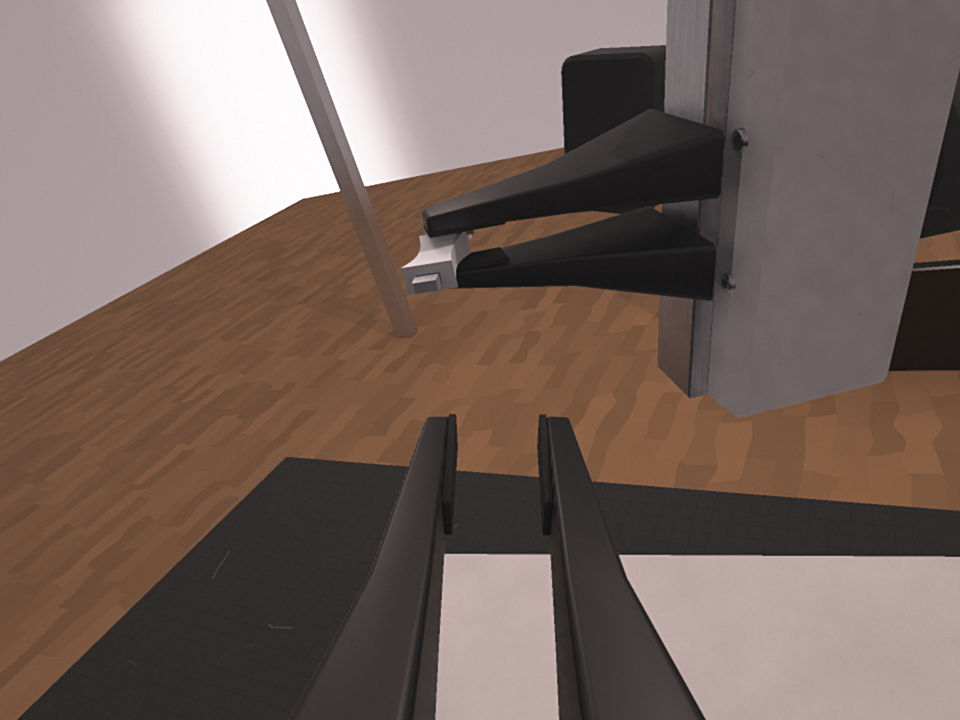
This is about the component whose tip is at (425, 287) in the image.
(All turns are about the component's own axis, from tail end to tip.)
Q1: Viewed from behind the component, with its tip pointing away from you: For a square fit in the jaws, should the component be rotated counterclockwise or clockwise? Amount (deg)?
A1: Counterclockwise, 6°
